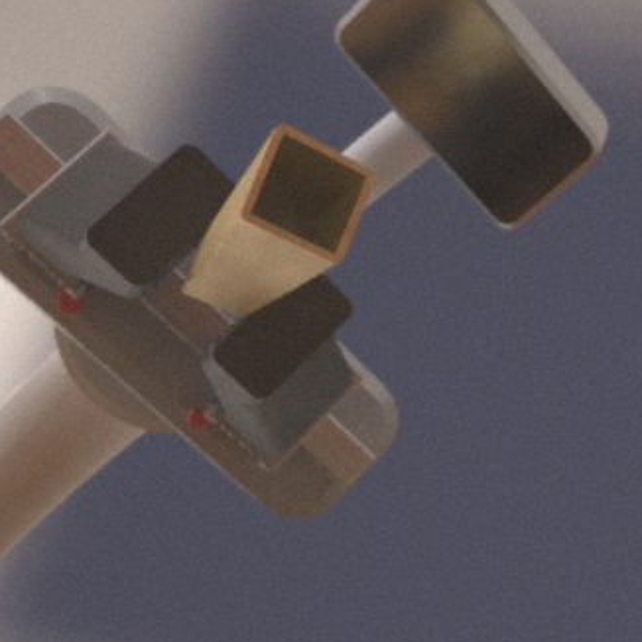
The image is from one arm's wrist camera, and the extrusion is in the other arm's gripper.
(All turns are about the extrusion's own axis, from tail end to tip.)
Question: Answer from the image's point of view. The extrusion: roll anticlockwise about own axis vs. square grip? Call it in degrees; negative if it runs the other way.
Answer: 22
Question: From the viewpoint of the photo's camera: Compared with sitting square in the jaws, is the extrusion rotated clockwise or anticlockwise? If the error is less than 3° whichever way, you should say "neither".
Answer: anticlockwise
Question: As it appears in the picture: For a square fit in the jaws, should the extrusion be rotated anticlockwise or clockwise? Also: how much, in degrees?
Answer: 22° clockwise
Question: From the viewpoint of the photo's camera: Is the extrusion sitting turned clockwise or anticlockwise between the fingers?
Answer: anticlockwise
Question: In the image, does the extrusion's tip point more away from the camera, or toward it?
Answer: toward
